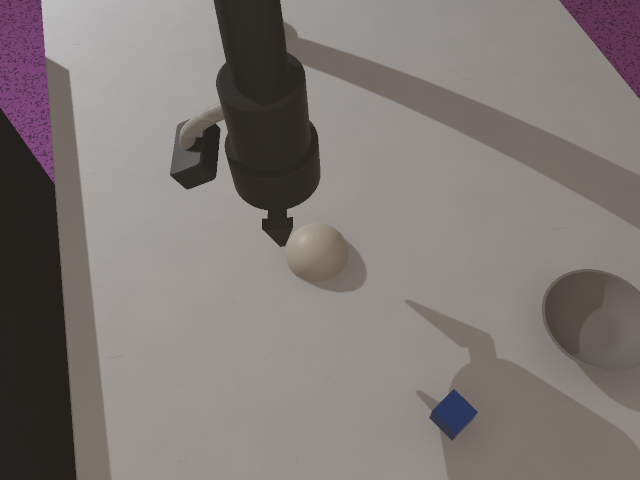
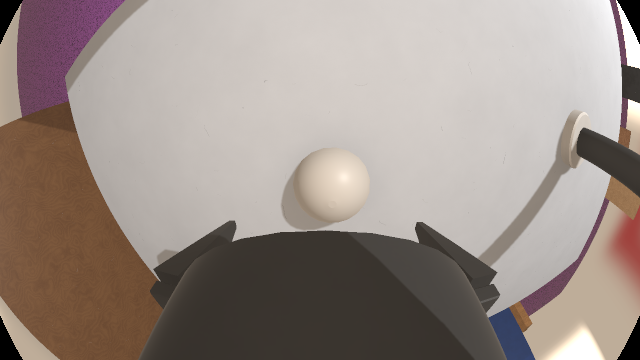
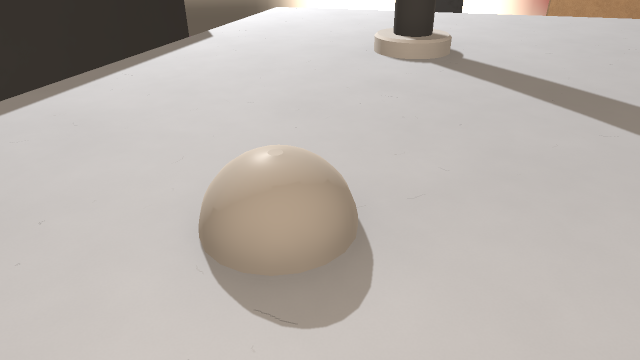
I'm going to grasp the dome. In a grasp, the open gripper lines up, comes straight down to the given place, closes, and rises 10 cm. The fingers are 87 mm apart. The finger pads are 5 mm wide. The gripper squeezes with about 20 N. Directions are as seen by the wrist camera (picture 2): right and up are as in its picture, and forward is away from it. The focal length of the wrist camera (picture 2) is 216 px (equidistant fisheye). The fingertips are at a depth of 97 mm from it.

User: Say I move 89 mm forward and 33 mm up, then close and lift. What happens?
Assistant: It slips out as the fingers close.

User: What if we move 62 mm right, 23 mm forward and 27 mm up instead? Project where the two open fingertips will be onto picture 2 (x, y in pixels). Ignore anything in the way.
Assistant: (356, 170) and (479, 172)

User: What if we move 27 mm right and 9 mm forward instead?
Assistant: (293, 222) and (450, 218)
